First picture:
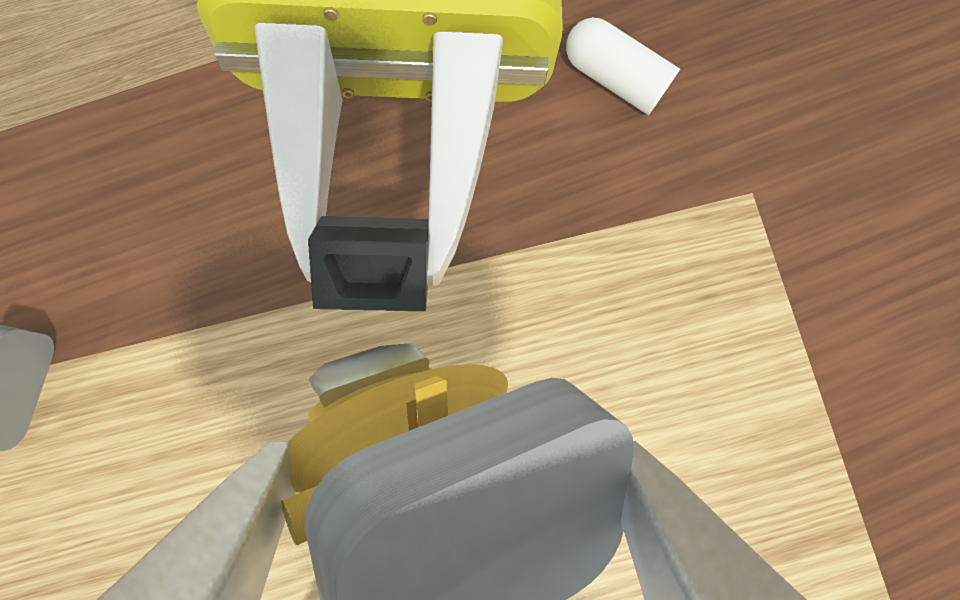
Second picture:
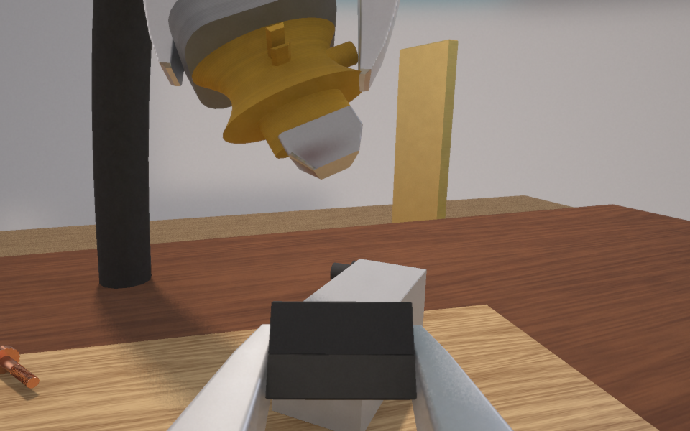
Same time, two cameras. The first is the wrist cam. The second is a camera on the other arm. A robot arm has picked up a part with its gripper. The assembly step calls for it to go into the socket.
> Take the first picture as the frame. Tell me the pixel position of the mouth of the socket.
x=368, y=277
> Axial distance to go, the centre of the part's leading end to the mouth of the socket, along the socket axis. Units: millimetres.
48.5 mm
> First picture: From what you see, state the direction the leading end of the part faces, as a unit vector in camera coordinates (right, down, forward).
[-0.52, -0.39, 0.76]
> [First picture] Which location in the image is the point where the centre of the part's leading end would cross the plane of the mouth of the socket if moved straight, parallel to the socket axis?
x=375, y=289
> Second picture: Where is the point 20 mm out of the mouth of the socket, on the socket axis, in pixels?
x=342, y=243
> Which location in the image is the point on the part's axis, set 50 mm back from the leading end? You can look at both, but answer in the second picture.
x=271, y=61
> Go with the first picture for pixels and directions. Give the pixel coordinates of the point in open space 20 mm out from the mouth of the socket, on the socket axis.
x=360, y=304
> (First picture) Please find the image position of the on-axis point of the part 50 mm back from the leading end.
x=450, y=489
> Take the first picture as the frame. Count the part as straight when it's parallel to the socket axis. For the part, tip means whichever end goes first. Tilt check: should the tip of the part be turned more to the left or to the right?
right
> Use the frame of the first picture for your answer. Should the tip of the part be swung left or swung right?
It should be swung right.
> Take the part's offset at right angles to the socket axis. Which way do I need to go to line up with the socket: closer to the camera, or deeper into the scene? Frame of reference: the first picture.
Closer to the camera.
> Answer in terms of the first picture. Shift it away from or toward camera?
Toward
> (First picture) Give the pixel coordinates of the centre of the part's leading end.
x=355, y=369
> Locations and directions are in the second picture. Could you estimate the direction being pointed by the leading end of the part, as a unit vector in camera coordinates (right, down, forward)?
[0.48, 0.81, -0.32]
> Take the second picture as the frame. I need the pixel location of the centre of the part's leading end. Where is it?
x=336, y=166
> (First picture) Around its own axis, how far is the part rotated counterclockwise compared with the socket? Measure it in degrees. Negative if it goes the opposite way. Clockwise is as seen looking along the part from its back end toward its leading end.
4.6
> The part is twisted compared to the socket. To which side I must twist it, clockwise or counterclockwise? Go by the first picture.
Clockwise
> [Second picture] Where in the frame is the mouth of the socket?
x=341, y=309
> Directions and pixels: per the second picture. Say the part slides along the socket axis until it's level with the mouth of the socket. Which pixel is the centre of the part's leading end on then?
x=334, y=312
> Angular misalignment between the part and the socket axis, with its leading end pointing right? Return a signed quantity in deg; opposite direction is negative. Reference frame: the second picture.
29.1
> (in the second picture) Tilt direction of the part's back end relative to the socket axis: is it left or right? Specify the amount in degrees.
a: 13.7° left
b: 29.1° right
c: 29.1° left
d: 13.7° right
c
